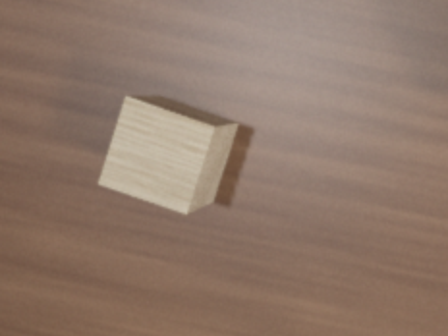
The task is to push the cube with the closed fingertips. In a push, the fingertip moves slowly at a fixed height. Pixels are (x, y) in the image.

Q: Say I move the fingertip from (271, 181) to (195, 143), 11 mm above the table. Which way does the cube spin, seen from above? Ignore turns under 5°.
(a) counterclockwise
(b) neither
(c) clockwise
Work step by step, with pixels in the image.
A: In the image, it goes mostly left.
The center of mass is at (171, 152). Projected to the push's height, it's at (176, 151).
The push's line passes above the center of mass.
Pushing left, above the center of mass, turns it counterclockwise.
Answer: a
